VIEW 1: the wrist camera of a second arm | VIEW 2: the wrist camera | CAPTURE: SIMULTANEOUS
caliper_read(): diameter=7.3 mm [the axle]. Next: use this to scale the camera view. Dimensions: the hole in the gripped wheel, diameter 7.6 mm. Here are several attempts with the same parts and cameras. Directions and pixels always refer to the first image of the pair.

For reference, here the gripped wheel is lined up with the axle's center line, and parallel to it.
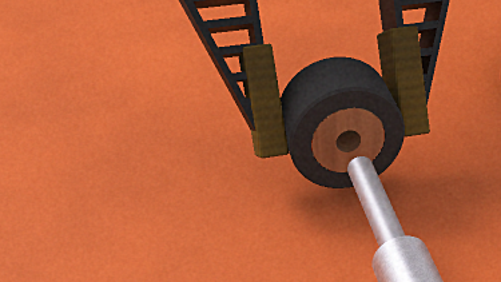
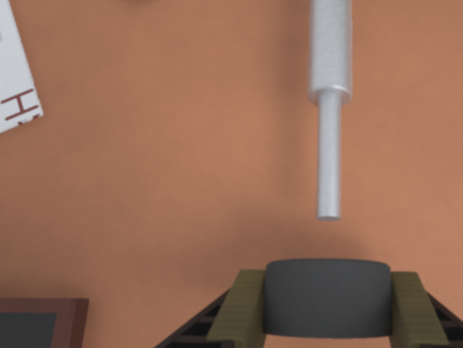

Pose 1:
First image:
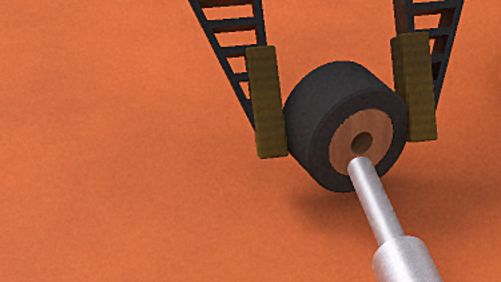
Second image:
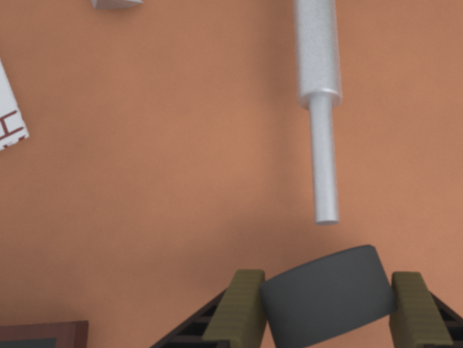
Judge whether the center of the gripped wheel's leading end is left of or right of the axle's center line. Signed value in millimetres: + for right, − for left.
3.3
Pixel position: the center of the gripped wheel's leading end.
[361, 143]

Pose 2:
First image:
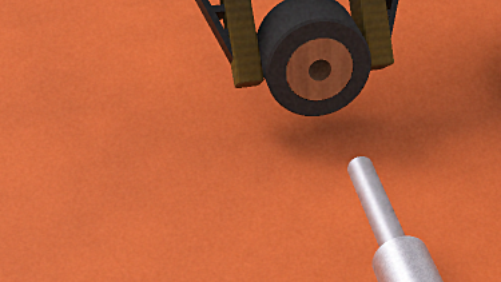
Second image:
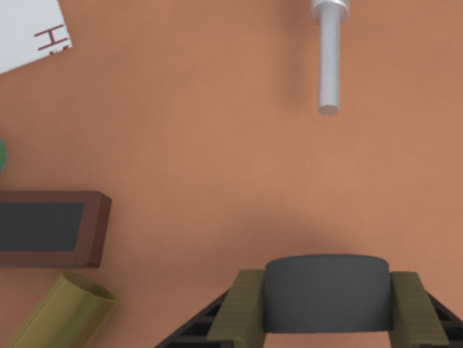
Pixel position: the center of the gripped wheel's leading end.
[320, 70]
